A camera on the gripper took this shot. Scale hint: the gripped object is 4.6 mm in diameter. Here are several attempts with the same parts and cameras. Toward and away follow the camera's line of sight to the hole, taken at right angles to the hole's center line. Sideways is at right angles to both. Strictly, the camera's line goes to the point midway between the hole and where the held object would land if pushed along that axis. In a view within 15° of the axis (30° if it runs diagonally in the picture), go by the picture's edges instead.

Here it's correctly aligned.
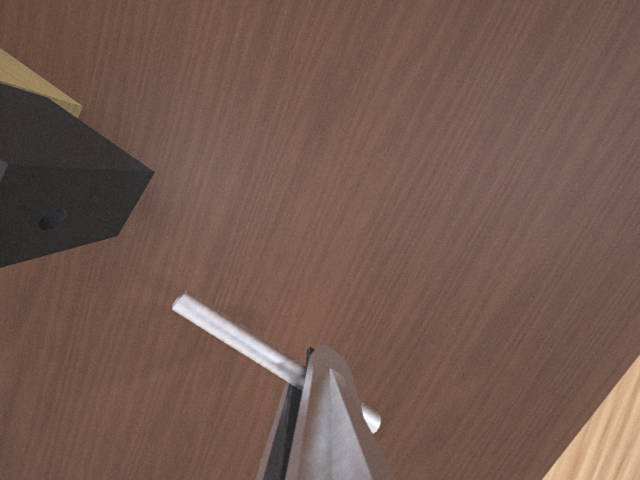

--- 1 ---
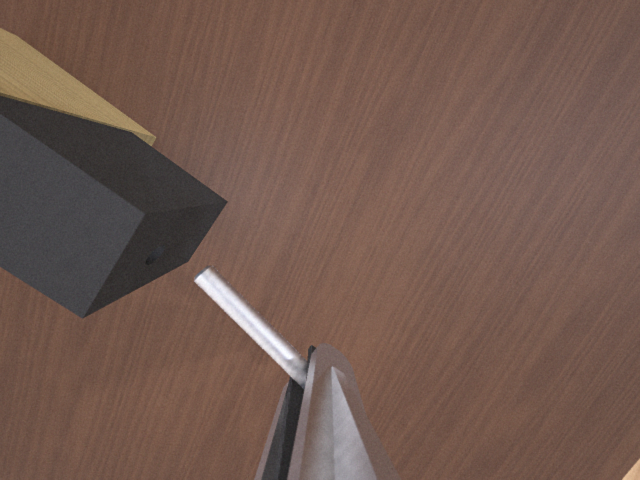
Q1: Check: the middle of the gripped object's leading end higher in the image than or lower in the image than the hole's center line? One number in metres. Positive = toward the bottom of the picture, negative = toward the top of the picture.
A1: -0.0024
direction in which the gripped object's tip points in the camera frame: [-0.67, -0.73, -0.12]

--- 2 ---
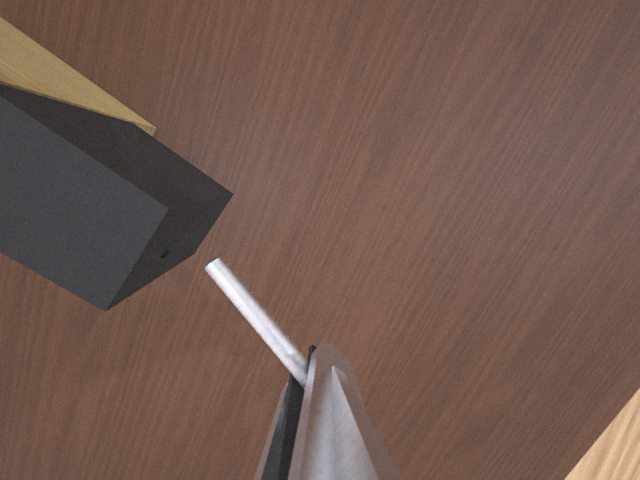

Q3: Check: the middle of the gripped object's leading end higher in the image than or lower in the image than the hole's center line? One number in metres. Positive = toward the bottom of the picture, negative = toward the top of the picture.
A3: -0.0024
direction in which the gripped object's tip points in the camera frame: [-0.65, -0.76, 0.02]

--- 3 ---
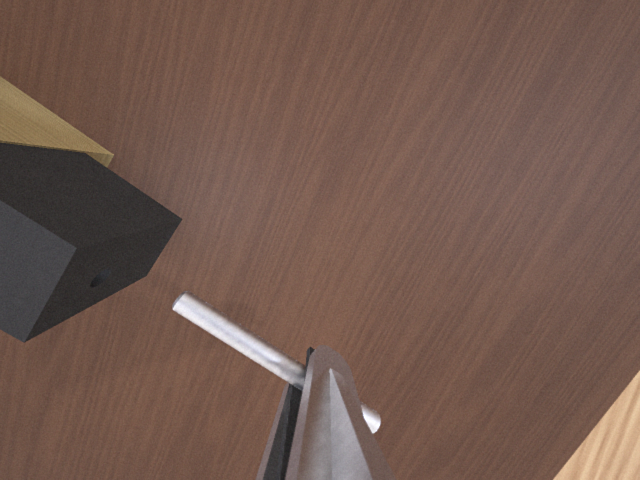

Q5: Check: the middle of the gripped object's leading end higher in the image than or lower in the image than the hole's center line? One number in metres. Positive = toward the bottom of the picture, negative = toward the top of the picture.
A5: -0.0043
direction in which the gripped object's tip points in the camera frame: [-0.80, -0.58, -0.13]

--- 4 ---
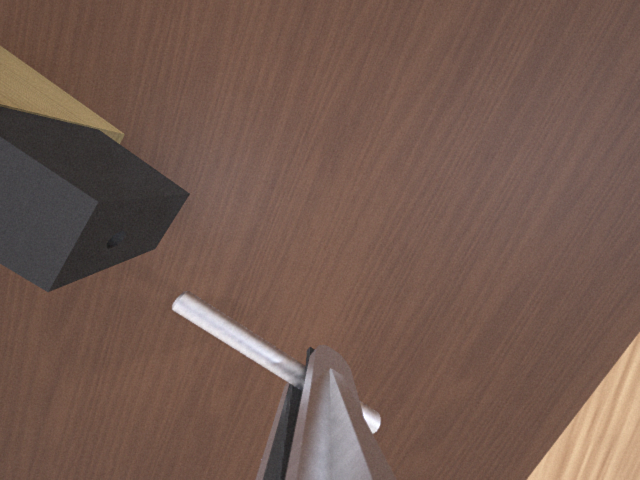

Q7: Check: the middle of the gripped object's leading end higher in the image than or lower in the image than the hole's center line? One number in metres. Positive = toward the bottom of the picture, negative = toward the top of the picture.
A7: 0.0031
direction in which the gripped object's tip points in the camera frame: [-0.80, -0.58, -0.13]

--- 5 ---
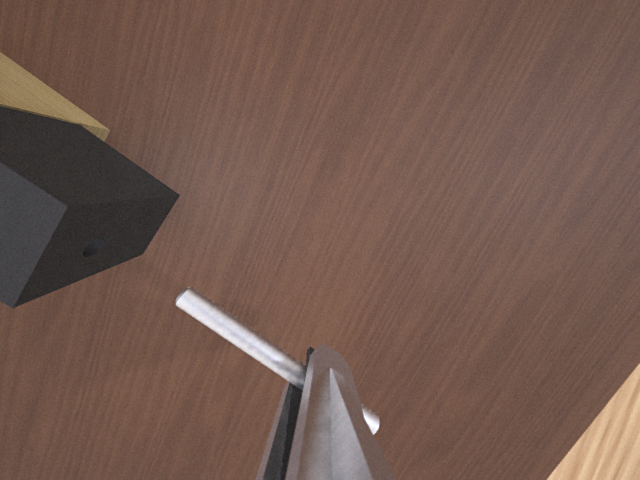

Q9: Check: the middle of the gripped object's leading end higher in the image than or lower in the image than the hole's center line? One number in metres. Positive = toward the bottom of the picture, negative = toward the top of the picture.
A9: -0.0014
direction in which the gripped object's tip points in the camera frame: [-0.79, -0.60, -0.11]
